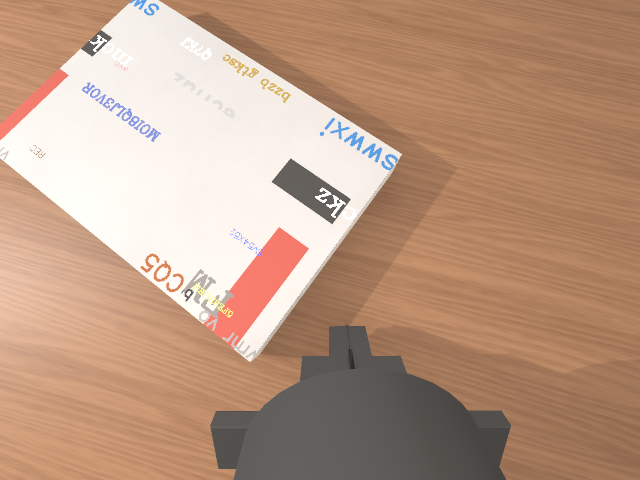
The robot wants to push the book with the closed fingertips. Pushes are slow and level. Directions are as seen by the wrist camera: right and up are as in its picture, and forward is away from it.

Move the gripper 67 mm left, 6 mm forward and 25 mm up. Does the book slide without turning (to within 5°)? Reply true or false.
false
